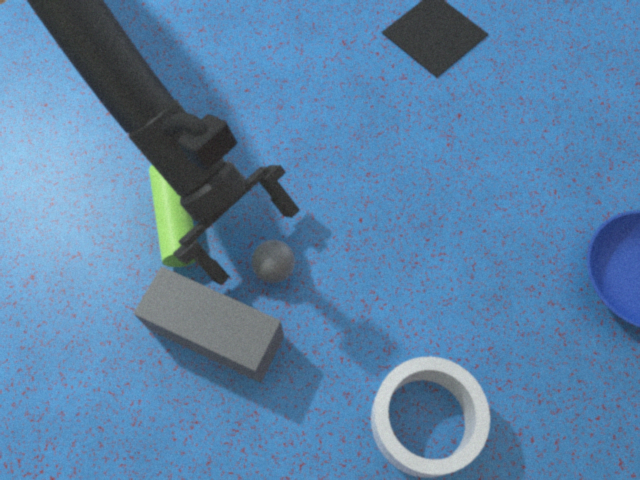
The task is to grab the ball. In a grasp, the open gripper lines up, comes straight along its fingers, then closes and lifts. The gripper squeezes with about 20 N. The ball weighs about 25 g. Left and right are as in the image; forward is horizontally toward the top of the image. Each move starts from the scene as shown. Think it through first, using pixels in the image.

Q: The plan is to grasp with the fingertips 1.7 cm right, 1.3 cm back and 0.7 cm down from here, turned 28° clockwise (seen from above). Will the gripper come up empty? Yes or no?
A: Open fingertips: (234, 273) and (316, 247)
Their height above the table: 2.5 cm
Way in: clear.
The fingers overlap it by 2.0 cm from their tips.
Width at the pads: 4.2 cm
Once gripped, the pads press on it head-on.
Weight: about 25 g
Center of mass: (273, 261)
The pads can hold that.
Answer: No

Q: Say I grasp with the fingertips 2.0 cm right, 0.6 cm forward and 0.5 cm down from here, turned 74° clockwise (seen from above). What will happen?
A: Open fingertips: (242, 224) and (316, 260)
Their height above the table: 2.6 cm
Way in: clear.
The fingers overlap it by 0.4 cm from their tips.
They meet a corner or a slope.
That's too steep for friction to hold.
Answer: It slips out as the fingers close.

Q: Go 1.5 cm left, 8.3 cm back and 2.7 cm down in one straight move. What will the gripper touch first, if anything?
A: Path of the gripper's tip: (258, 246) to (241, 335)
Height above the table: 3.1 cm to 0.4 cm
After 1.3 cm, a finger hits the block at (181, 276).
Answer: The block

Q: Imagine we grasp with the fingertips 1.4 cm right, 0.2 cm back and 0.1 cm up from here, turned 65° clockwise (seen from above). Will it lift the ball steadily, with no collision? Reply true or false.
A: Open fingertips: (232, 235) and (313, 259)
Their height above the table: 3.2 cm
Way in: clear.
The fingers overlap it by 0.7 cm from their tips.
They meet a corner or a slope.
That's too steep for friction to hold.
Answer: false

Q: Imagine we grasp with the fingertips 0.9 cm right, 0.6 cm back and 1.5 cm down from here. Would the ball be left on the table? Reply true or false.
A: Open fingertips: (237, 286) and (297, 228)
Their height above the table: 1.7 cm
Way in: clear.
The fingers overlap it by 1.8 cm from their tips.
Width at the pads: 4.1 cm
Once gripped, the pads press on it about 10° from head-on.
Weight: about 25 g
Center of mass: (273, 261)
The pads can hold that.
Answer: false
